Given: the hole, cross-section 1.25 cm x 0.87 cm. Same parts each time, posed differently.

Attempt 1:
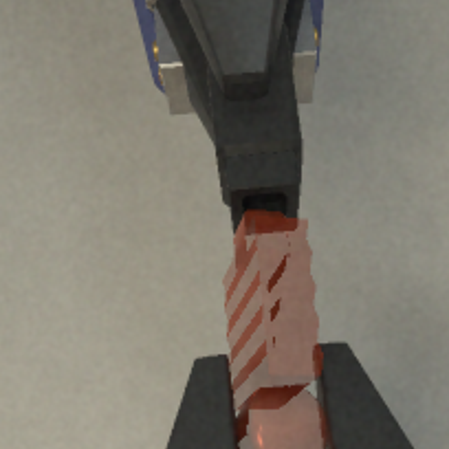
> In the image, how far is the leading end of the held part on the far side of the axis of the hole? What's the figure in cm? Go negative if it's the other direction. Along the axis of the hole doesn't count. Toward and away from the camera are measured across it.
-0.03
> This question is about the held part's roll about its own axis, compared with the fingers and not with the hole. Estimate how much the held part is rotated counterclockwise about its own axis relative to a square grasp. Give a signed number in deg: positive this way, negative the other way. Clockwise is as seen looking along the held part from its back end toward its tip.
-16
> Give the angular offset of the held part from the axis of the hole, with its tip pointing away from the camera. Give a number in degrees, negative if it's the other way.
-2
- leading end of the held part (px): (258,225)

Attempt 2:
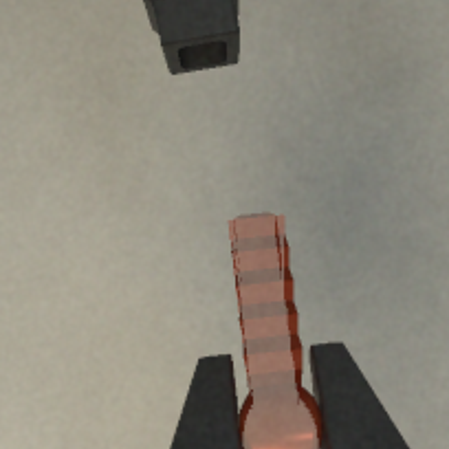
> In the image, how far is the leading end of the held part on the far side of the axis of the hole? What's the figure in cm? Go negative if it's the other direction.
0.41
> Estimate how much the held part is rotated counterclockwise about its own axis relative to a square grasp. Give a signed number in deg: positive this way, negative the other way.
0
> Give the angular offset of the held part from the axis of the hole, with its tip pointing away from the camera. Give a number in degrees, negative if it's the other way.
28
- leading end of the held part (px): (255,229)

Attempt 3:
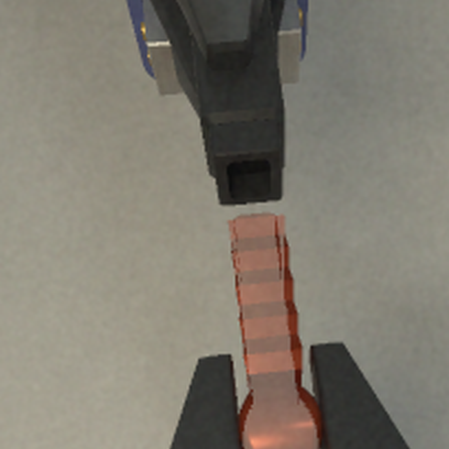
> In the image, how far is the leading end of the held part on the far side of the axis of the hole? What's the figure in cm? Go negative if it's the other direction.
0.00
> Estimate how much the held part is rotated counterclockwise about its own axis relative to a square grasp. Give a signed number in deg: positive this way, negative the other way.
0
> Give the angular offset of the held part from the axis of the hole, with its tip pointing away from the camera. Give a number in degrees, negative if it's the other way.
0
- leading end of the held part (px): (255,229)

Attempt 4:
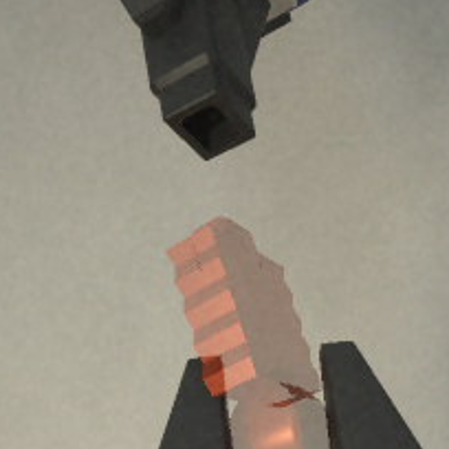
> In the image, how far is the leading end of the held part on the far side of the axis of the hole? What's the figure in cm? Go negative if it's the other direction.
-0.39
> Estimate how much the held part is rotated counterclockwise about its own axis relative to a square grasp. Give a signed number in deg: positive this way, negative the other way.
30
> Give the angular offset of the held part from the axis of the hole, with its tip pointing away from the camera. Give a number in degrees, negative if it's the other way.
-1
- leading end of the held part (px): (221,234)
